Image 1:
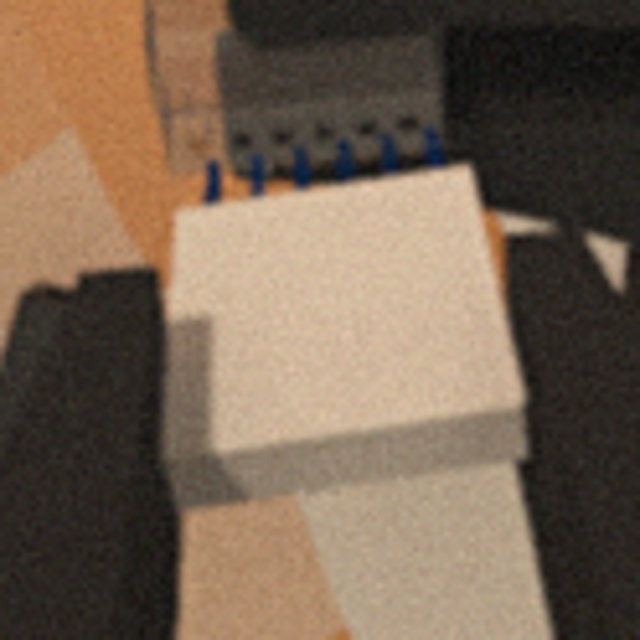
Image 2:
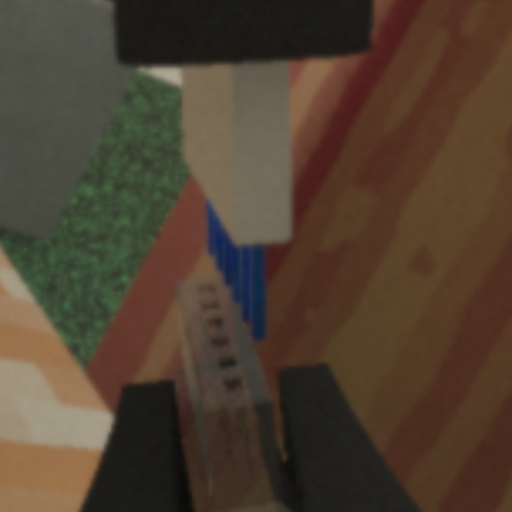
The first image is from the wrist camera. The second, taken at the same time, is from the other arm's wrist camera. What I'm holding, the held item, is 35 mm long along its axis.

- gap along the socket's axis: 4 mm
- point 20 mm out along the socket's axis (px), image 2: (194, 122)
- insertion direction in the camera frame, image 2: [0.10, 0.96, 0.25]
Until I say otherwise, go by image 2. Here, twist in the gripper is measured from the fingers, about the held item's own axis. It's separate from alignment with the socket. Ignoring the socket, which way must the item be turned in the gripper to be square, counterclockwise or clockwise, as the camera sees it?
It must be turned clockwise in the gripper.
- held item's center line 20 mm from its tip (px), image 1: (334, 304)
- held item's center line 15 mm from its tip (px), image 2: (230, 129)
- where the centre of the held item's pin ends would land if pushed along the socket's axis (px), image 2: (238, 335)
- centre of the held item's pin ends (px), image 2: (233, 291)
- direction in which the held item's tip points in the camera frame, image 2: [0.03, 0.98, 0.21]
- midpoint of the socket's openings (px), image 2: (217, 331)
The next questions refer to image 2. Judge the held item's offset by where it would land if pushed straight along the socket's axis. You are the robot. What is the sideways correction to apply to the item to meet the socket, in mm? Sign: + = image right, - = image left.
-2 mm
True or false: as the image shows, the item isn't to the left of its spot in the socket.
True
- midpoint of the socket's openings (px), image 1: (304, 137)
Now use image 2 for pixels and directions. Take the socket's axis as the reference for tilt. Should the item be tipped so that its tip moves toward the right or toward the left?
Its tip should move toward the right.
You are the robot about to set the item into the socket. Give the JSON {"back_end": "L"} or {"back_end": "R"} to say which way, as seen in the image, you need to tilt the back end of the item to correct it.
{"back_end": "L"}
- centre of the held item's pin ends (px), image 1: (322, 149)
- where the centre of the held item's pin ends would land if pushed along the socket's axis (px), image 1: (317, 118)
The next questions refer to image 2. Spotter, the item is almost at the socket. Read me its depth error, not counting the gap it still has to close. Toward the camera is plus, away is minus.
+1 mm
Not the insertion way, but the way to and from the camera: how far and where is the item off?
1 mm too close to the camera
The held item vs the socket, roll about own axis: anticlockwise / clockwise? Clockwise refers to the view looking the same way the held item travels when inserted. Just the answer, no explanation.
anticlockwise
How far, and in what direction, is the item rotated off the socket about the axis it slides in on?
4 degrees counterclockwise
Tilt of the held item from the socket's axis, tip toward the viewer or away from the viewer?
toward
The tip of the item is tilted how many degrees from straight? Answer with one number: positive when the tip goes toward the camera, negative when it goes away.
+2°
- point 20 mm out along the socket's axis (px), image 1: (324, 302)
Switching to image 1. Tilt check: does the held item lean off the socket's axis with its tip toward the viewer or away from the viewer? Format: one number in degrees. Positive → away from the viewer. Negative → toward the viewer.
5
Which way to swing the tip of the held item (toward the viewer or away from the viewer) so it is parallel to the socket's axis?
toward
